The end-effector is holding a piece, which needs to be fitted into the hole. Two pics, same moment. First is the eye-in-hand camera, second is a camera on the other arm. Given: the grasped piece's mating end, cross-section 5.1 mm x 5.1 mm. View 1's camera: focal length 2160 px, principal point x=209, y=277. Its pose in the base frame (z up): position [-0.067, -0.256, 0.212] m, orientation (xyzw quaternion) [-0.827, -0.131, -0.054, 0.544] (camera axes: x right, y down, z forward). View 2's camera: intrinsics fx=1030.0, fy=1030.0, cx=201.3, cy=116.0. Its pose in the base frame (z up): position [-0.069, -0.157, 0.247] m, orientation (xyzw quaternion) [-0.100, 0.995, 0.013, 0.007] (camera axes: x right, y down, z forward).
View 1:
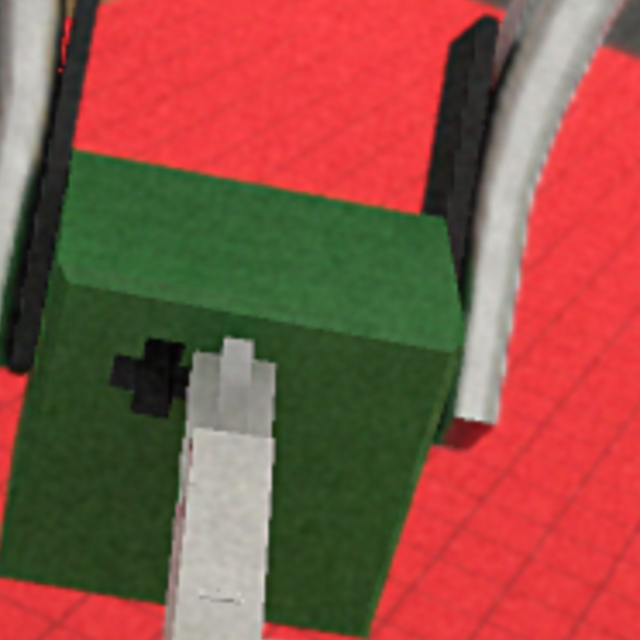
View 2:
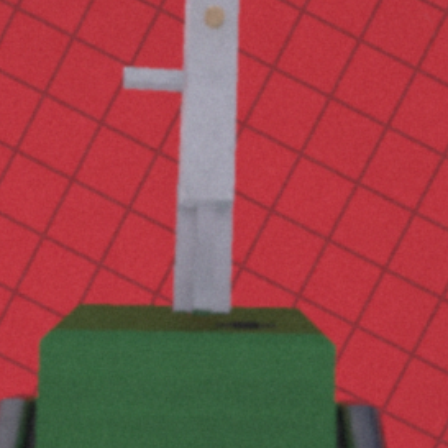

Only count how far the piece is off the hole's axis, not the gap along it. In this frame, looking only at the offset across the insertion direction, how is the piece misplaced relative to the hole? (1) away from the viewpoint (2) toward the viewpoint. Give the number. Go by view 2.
2

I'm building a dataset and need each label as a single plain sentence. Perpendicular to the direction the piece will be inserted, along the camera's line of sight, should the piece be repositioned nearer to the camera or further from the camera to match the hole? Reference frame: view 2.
It should be repositioned further from the camera.

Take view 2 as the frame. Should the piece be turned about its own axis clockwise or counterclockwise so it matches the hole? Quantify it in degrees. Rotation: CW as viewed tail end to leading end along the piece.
3° clockwise

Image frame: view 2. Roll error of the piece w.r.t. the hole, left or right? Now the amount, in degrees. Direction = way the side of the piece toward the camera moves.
3° right

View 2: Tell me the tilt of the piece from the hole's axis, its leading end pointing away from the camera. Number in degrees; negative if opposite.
-13

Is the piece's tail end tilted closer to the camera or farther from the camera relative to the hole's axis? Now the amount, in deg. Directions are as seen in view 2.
13° farther

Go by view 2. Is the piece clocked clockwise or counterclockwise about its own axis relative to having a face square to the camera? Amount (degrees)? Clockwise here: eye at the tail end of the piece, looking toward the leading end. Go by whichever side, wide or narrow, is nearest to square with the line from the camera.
4° counterclockwise
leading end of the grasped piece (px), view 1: x=233, y=366
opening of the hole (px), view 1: x=157, y=378
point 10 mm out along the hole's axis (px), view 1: x=152, y=472
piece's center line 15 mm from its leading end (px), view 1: x=217, y=554
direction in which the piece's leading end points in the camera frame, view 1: [0.07, -0.68, 0.73]
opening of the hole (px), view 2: x=245, y=325
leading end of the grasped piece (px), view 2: x=201, y=312
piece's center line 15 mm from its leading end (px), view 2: x=206, y=152
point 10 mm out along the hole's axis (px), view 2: x=247, y=217
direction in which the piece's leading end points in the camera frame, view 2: [-0.03, 0.95, -0.30]
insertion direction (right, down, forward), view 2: [-0.02, 1.00, -0.08]
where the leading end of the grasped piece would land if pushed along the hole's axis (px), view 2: x=200, y=328
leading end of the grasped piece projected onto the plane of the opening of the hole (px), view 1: x=233, y=353

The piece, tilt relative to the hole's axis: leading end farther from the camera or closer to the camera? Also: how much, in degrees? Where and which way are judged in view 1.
12° closer

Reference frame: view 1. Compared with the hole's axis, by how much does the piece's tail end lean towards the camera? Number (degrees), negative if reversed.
-12
